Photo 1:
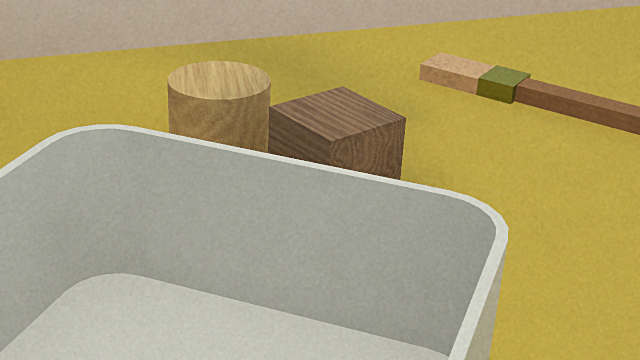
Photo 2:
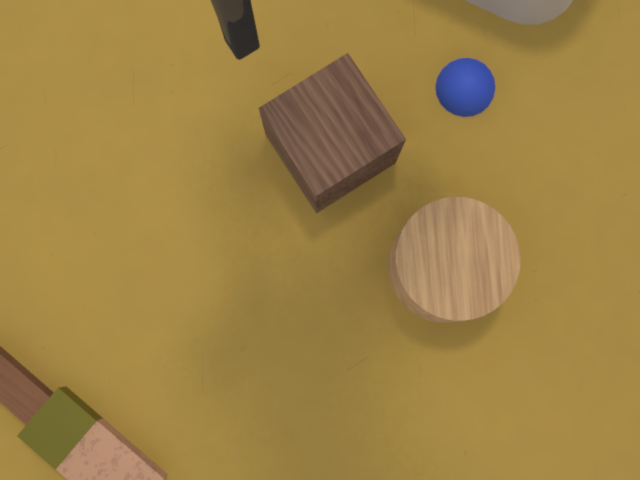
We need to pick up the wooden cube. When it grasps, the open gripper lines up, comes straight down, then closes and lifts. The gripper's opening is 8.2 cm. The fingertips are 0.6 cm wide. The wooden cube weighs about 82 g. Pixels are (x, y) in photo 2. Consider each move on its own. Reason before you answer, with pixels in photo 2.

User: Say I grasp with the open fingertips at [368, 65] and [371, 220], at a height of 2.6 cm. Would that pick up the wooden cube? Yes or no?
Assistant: Way in: clear.
The fingers overlap it by 2.6 cm from their tips.
They meet a corner or a slope.
That's too steep for friction to hold.
Answer: No

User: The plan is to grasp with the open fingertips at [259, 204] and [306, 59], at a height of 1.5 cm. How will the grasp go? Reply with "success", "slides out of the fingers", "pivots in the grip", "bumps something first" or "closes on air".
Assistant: Way in: clear.
The fingers overlap it by 3.6 cm from their tips.
They meet a corner or a slope.
That's too steep for friction to hold.
Answer: slides out of the fingers

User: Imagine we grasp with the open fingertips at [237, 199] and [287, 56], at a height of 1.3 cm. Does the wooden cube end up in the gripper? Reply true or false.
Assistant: Way in: clear.
The fingers overlap it by 3.9 cm from their tips.
They only catch its edge, so the first finger pushes it aside.
Answer: false
